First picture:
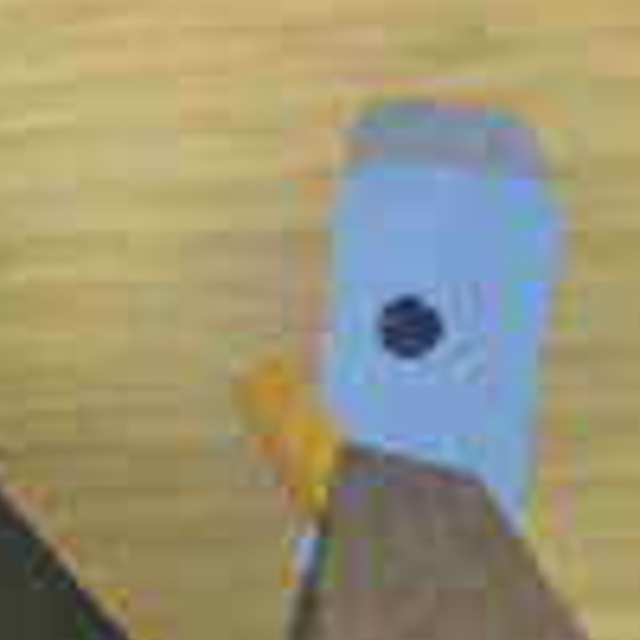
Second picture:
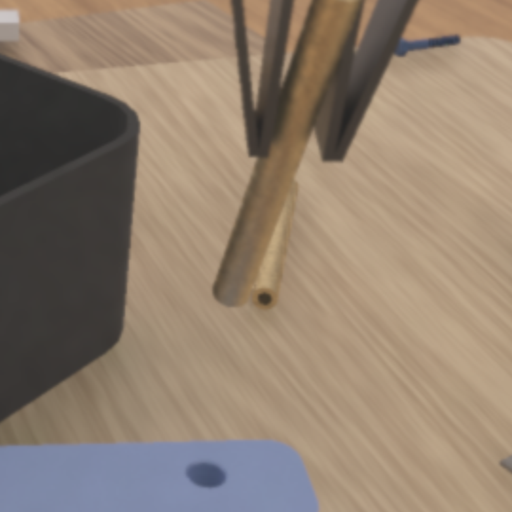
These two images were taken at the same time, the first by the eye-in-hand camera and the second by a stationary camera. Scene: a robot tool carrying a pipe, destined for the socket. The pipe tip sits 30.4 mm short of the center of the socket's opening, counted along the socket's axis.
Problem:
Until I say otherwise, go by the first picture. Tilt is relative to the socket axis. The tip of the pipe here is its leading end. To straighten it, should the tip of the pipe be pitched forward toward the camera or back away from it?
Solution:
The tip should be pitched forward toward the camera.
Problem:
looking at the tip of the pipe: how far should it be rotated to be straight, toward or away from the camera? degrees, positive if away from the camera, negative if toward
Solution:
-3.9°
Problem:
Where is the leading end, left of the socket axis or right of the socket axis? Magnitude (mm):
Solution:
13.3 mm left
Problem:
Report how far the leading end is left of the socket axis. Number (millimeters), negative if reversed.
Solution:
+13.3
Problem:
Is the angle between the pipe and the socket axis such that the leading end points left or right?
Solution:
left
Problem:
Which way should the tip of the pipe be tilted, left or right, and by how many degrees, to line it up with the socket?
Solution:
Right, 16.7 degrees
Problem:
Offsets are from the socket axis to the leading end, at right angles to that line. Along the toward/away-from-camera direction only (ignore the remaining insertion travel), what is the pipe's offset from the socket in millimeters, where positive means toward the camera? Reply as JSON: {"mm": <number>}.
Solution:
{"mm": 3.6}
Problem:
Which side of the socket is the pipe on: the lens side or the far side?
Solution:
the lens side
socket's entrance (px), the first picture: (408, 329)
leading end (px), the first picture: (268, 391)
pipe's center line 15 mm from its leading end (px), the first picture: (306, 449)
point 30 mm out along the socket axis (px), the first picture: (406, 441)
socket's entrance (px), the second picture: (206, 473)
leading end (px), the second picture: (230, 293)
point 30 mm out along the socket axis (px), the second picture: (225, 338)
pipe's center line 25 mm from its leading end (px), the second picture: (266, 192)
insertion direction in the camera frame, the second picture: [-0.04, 0.82, 0.56]
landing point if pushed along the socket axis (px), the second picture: (211, 427)
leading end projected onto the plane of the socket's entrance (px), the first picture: (289, 284)
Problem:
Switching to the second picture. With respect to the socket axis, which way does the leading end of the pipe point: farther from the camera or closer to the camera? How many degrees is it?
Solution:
15.0° farther
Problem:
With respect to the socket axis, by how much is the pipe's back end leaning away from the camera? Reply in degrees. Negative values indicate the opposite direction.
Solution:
-15.0
